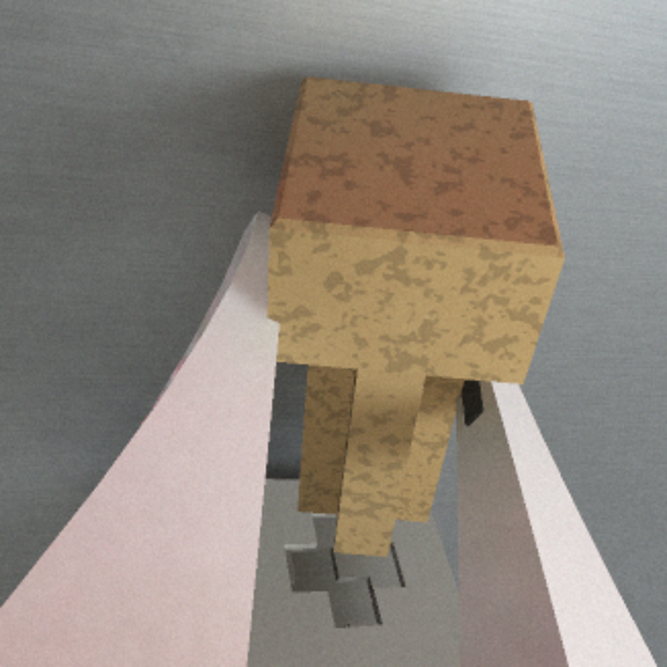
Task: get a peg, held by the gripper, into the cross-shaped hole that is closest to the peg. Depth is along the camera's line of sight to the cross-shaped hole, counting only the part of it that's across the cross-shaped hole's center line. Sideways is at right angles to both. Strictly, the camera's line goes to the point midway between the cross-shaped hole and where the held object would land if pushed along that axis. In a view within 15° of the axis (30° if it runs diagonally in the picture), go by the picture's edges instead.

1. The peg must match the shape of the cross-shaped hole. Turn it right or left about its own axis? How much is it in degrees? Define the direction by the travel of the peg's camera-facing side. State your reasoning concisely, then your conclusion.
Across its tip, its midline runs from (300, 488) to (427, 499)
Matched to the cross-shaped hole, that would run from (300, 504) to (424, 483)
So it's rolled about 16° left
Final answer: Right, 16°
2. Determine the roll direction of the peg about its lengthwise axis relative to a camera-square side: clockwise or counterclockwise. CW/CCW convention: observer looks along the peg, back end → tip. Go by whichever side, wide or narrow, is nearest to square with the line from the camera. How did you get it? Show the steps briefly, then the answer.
Across its tip, its midline runs from (300, 488) to (427, 499)
Square to the camera, that would run from (301, 483) to (426, 504)
So it's rolled about 5° counterclockwise
Final answer: Counterclockwise
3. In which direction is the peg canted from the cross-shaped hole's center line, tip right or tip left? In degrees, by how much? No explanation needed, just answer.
Right, 12°
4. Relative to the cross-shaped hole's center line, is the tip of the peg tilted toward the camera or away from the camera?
Away
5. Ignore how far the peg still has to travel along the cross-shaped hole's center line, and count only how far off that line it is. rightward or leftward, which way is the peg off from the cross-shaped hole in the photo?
leftward
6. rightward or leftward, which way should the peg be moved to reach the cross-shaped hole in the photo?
rightward
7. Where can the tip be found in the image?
(363, 494)
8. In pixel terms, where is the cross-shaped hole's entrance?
(345, 565)
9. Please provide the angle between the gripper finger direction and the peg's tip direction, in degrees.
83°
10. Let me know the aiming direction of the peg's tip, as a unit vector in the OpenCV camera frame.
[-0.11, 0.77, 0.63]
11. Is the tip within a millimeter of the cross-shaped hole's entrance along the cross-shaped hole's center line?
No
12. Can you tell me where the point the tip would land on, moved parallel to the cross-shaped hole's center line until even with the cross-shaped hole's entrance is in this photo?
(327, 552)
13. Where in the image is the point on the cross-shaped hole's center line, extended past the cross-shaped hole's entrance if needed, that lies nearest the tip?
(383, 507)
